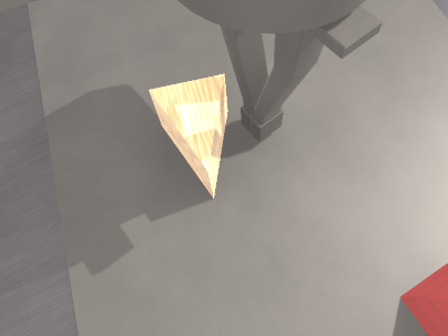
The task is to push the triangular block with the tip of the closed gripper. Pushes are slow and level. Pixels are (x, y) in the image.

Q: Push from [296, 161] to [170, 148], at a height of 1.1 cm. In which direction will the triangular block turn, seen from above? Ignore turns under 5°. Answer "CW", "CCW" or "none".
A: CW
